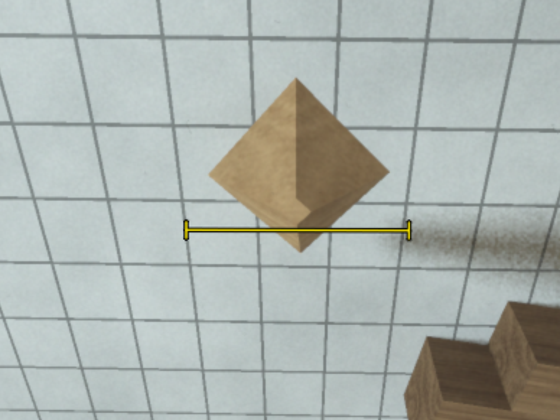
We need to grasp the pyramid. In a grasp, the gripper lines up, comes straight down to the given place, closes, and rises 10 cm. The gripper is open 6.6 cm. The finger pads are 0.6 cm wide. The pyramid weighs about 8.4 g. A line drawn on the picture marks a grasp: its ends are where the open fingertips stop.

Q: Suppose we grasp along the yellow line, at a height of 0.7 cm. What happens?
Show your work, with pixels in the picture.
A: Open fingertips: [186, 229] and [408, 230]
Way in: clear.
The fingers overlap it by 0.9 cm from their tips.
They meet a corner or a slope.
That's too steep for friction to hold.
Answer: It slips out of the fingers as they lift.
